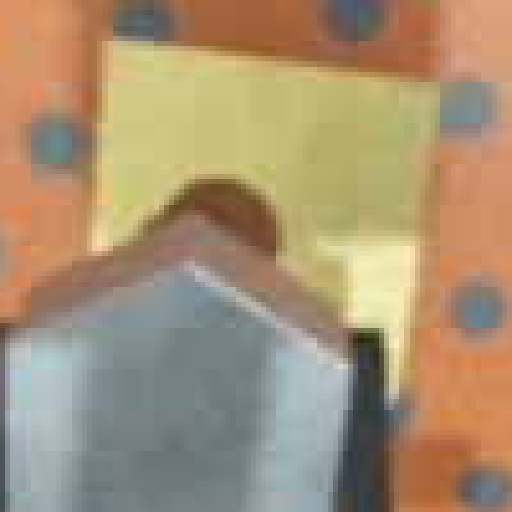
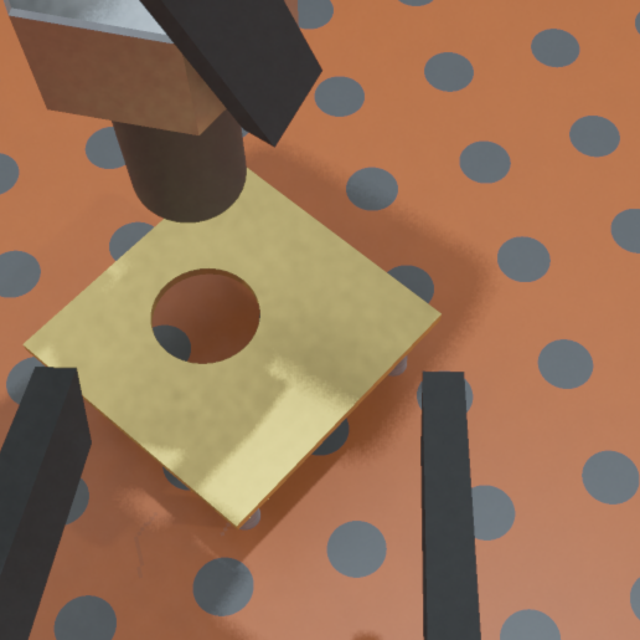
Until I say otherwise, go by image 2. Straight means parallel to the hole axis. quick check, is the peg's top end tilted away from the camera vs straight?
no
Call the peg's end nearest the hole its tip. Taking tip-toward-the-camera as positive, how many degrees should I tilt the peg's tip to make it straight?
6 degrees
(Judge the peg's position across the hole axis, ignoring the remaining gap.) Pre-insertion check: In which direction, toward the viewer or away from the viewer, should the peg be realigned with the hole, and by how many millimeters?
Toward the viewer, 2 mm
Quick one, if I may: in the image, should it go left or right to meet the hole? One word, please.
left
